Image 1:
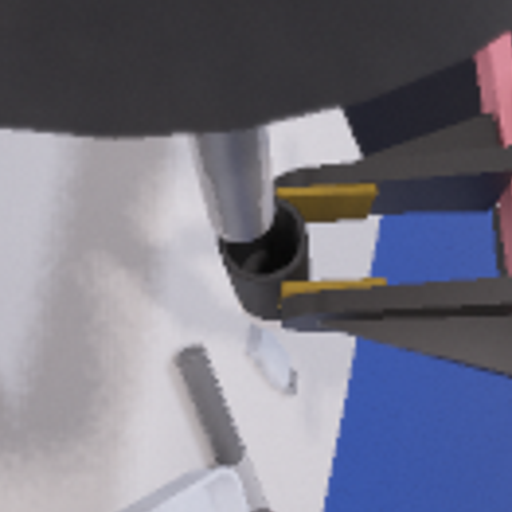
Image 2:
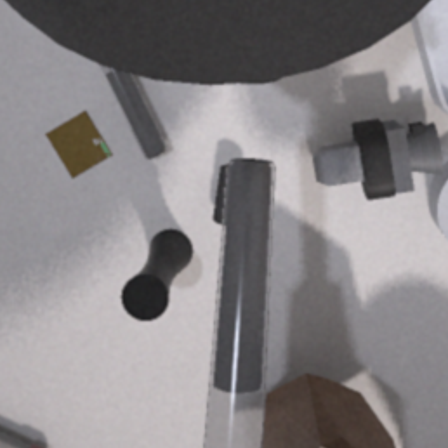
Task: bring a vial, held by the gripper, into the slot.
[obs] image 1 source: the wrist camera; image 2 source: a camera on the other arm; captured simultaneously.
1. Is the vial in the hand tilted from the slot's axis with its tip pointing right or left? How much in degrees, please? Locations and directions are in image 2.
Right, 2°
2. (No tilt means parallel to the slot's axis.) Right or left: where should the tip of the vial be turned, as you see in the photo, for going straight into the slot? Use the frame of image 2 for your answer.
left
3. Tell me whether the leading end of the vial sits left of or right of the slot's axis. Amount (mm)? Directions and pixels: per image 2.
Right, 1.4 mm
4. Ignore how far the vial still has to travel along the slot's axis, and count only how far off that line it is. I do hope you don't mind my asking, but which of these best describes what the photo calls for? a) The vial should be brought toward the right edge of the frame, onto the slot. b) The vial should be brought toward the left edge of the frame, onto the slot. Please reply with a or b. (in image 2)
b
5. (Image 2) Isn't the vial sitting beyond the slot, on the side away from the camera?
Yes
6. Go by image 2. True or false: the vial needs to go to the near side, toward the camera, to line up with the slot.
True
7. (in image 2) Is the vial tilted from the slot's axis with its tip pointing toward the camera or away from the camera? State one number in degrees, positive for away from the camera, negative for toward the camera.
1
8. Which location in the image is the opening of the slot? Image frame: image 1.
[262, 237]
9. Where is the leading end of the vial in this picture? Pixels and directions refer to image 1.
[241, 211]
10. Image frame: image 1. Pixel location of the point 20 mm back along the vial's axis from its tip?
[235, 175]
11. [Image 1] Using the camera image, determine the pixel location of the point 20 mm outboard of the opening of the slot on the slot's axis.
[256, 210]
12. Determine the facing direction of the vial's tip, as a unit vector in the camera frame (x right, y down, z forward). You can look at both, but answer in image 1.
[0.02, 0.45, 0.89]
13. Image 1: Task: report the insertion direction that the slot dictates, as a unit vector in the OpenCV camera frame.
[0.04, 0.42, 0.91]
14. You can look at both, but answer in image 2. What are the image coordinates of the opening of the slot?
[249, 74]
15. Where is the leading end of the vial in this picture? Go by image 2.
[251, 161]
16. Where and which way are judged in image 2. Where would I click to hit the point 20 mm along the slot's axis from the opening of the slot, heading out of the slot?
[247, 145]
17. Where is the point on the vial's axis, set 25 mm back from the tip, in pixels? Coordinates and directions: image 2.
[245, 262]
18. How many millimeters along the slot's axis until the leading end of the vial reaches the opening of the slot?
23.9 mm
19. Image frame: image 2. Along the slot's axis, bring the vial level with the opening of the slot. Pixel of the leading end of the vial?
[254, 77]
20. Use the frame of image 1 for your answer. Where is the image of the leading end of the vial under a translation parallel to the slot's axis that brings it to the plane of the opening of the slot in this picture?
[249, 243]
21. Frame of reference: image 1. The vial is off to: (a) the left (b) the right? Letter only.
a
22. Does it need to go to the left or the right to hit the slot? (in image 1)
right
